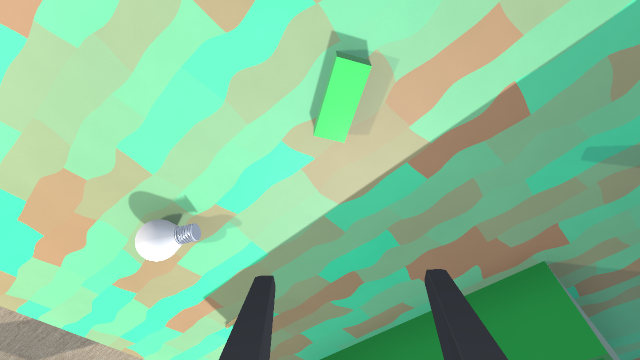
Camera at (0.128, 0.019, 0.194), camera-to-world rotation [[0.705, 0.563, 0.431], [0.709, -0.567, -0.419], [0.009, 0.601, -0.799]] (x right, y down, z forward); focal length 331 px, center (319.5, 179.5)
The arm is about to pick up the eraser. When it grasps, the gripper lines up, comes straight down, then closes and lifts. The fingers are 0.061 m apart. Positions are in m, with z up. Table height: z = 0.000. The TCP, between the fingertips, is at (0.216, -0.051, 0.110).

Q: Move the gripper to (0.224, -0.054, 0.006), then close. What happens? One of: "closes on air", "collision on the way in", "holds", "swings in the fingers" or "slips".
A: closes on air

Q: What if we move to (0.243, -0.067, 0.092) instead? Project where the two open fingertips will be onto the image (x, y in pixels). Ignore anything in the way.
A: (298, 286) and (419, 281)

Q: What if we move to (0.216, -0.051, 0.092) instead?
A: (278, 245) and (414, 239)

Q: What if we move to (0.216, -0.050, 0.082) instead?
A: (281, 229) and (410, 223)

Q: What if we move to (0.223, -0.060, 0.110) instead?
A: (272, 297) and (416, 292)

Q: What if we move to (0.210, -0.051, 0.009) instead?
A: (283, 143) and (378, 139)

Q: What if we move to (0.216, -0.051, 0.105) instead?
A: (275, 269) and (422, 264)

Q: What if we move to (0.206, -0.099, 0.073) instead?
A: (209, 253) and (321, 249)
